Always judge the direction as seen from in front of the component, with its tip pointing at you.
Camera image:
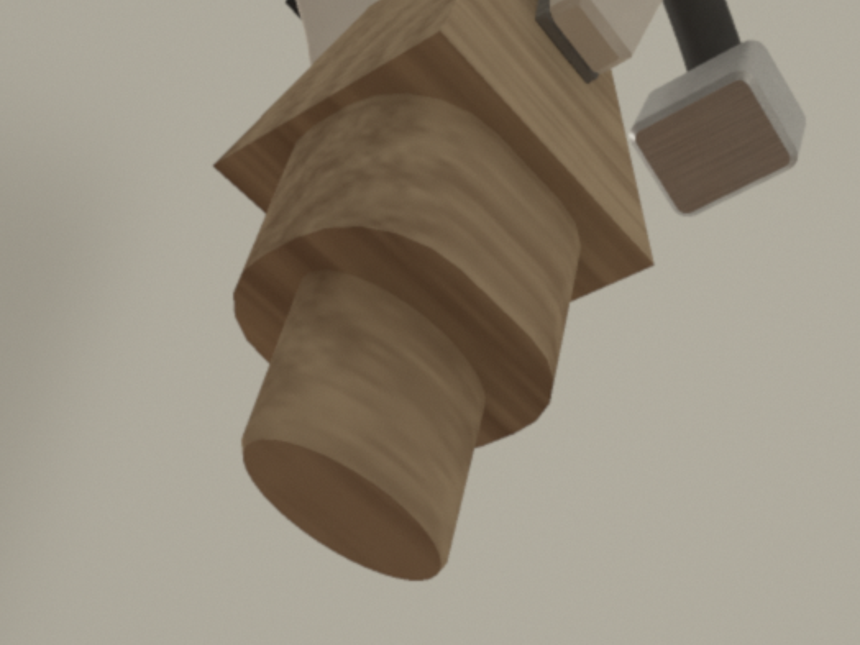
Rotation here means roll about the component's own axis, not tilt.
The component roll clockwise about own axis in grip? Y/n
no
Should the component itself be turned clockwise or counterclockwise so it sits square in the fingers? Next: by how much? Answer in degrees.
2° clockwise
